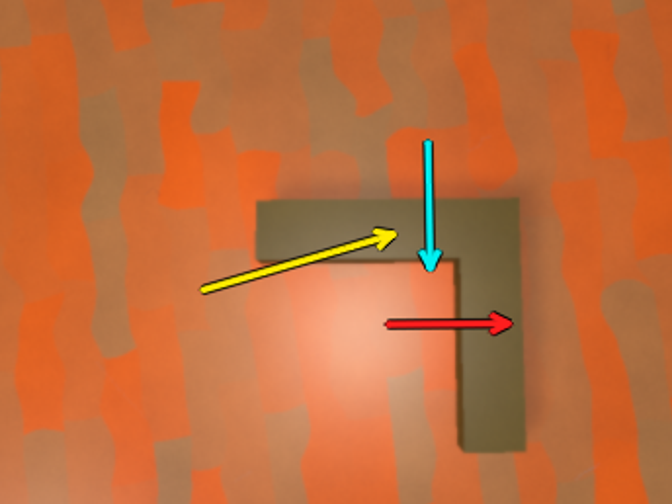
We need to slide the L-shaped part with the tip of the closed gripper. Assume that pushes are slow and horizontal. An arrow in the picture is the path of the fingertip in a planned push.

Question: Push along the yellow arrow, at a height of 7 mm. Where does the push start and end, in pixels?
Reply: From (203, 289) to (392, 234)

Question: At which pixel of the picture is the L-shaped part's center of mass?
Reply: (428, 282)

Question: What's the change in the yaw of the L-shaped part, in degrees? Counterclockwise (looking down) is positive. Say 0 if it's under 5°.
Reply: -22
